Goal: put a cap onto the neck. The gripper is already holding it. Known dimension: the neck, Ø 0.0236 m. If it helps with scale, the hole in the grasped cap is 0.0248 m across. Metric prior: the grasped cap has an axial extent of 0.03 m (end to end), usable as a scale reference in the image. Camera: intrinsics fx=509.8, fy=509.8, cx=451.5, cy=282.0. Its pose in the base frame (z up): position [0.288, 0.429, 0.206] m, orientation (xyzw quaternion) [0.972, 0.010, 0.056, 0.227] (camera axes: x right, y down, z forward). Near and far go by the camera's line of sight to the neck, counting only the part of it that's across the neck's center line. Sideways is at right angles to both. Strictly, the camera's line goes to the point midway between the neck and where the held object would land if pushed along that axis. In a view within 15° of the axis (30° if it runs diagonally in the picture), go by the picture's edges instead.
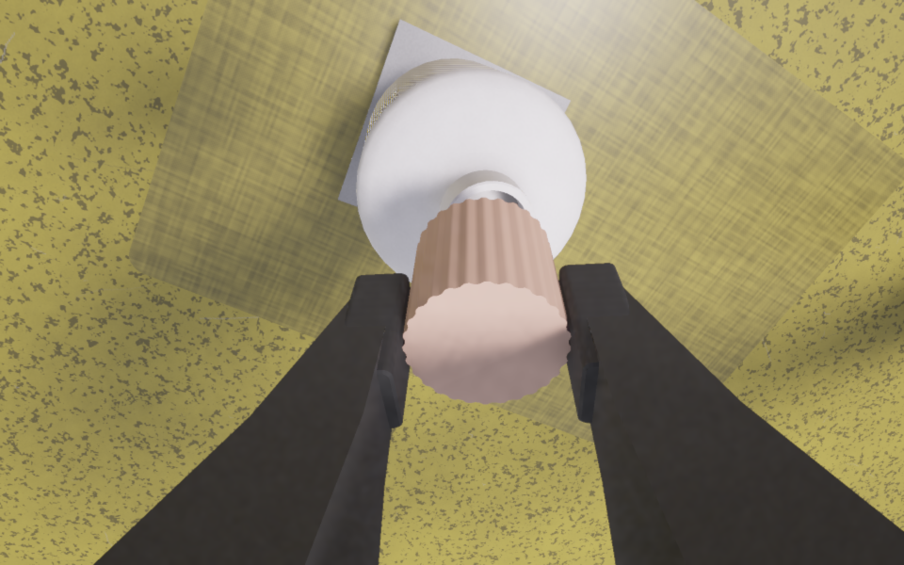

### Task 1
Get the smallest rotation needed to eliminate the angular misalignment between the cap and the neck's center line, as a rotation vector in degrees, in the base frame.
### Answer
[-11, 7, 0]
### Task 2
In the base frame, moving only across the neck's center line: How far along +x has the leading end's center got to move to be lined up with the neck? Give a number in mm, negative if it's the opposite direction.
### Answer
3.5
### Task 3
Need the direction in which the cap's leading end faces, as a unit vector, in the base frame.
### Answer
[0.12, 0.19, -0.97]
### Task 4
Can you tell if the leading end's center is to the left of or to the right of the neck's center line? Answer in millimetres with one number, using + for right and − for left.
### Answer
-4.3
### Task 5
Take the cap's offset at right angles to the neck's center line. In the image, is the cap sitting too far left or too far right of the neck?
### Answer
Left
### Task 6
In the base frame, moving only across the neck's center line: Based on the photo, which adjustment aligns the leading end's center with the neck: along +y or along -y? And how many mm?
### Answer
2.5 mm +y
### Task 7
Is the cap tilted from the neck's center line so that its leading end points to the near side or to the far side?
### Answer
near side
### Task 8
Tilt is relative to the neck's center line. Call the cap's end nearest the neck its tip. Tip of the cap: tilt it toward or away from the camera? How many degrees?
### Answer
Away, 6°
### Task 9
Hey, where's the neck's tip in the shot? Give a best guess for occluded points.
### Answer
(490, 228)
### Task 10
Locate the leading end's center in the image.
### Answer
(483, 257)
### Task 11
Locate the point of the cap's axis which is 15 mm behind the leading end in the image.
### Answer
(484, 298)
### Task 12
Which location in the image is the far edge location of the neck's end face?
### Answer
(506, 265)
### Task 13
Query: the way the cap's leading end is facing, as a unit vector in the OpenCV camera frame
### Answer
[0.03, -0.60, 0.80]
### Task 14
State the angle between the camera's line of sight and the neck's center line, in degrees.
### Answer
23
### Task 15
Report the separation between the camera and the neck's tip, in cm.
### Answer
12.7 cm
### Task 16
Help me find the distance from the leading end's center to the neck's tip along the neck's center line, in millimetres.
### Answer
12.4
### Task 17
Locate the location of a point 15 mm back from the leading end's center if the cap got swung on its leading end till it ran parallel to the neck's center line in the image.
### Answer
(494, 287)
